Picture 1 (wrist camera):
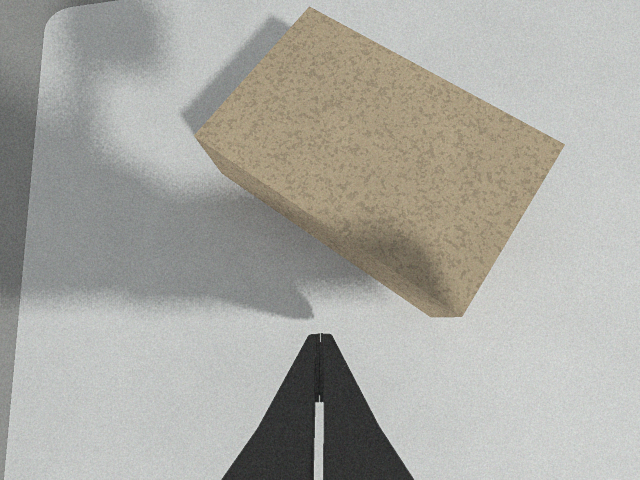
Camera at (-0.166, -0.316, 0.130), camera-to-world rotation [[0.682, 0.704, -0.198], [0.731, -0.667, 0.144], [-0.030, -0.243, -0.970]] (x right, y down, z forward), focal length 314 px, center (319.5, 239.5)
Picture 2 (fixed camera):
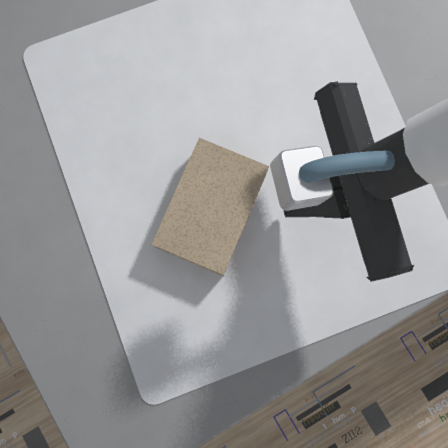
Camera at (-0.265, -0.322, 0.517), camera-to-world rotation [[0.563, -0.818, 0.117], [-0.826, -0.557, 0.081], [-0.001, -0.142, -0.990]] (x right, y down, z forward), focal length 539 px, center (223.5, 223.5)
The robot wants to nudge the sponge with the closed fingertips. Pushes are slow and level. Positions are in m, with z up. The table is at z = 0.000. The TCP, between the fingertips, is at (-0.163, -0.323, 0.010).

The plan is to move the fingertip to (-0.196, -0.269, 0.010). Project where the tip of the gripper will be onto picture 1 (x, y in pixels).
(361, 183)

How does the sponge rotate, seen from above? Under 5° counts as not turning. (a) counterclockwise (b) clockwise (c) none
c

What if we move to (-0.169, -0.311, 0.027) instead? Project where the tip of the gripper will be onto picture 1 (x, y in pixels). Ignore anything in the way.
(333, 299)
